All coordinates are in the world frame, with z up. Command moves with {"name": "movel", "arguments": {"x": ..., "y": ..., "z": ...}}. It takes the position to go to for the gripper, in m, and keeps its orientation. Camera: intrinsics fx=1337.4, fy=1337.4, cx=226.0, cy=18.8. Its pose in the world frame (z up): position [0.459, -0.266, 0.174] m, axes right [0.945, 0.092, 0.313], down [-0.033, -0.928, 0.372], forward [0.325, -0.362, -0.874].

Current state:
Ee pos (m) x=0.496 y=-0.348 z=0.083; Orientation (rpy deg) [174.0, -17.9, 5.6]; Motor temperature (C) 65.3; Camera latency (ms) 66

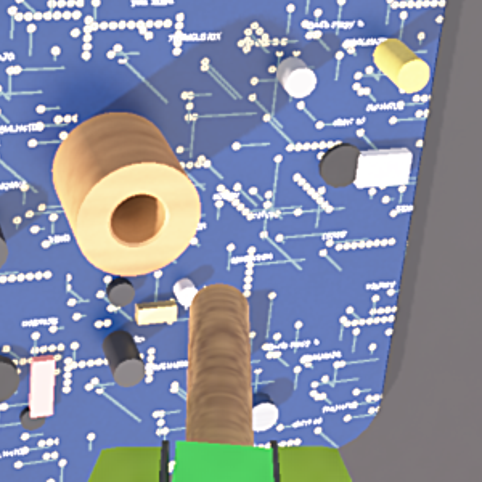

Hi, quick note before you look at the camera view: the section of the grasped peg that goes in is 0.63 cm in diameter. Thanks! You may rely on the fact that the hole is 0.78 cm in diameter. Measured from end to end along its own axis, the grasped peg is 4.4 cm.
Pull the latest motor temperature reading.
65.3 C
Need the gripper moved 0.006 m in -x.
{"name": "movel", "arguments": {"x": 0.490, "y": -0.348, "z": 0.083}}
